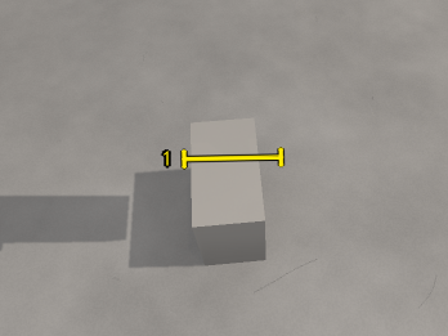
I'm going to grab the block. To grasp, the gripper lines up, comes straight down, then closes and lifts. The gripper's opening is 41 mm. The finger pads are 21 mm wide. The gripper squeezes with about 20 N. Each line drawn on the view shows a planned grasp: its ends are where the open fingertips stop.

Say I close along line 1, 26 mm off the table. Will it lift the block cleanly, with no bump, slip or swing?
Yes
